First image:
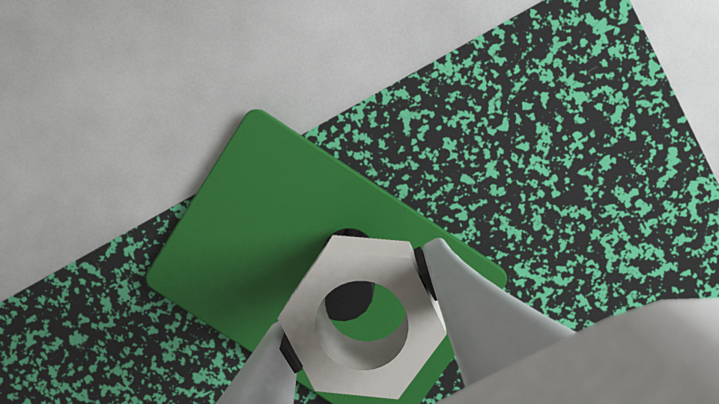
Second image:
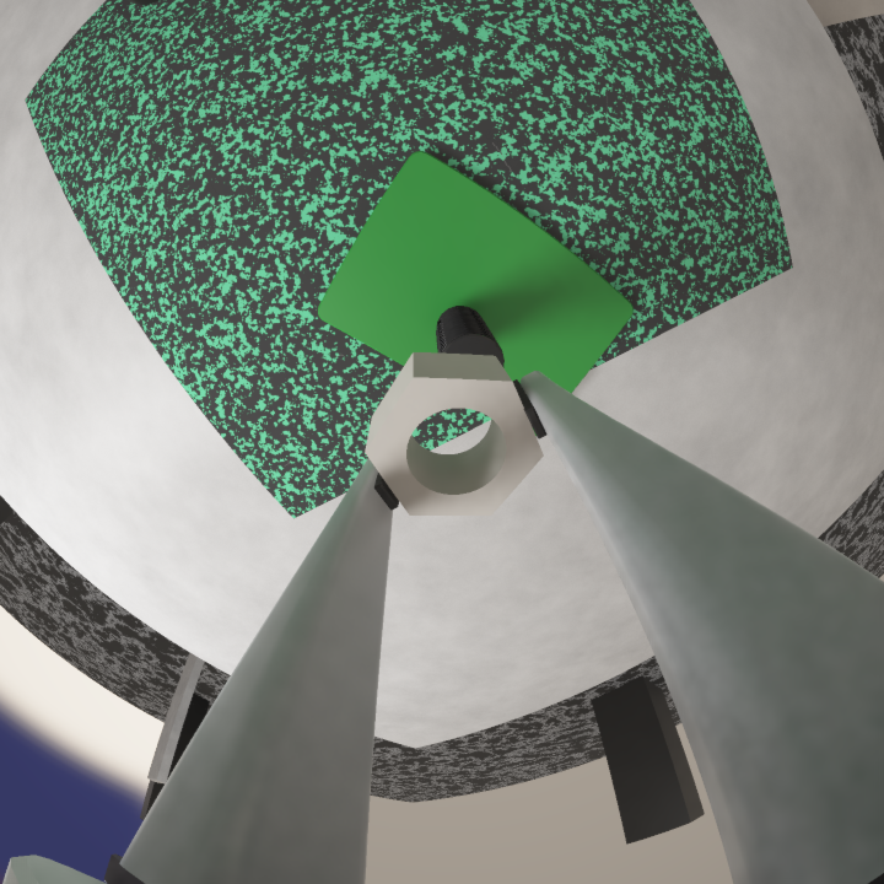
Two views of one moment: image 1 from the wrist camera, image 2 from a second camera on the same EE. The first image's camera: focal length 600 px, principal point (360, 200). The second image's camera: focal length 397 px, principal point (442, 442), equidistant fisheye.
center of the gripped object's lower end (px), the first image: (366, 301)
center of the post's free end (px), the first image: (340, 289)
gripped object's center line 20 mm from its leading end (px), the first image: (361, 325)
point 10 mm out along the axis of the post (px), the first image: (338, 298)
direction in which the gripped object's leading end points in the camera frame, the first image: [0.07, -0.14, 0.99]
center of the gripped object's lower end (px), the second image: (449, 417)
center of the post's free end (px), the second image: (472, 365)
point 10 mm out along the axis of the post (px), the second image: (475, 375)
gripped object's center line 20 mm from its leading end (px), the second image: (456, 453)
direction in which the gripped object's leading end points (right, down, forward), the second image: [-0.07, -0.48, 0.87]
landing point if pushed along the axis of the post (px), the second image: (445, 380)
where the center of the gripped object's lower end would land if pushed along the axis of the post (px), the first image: (368, 275)
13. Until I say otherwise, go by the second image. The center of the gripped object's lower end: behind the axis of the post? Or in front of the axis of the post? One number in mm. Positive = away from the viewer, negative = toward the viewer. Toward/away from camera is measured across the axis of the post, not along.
3
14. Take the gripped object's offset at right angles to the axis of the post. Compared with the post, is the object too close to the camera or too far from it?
Too far
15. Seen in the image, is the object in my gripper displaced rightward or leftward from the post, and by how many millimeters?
Leftward, 11 mm
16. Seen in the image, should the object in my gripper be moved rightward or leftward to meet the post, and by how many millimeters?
Rightward, 11 mm
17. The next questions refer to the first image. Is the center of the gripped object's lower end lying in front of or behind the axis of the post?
in front
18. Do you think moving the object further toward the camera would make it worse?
Yes
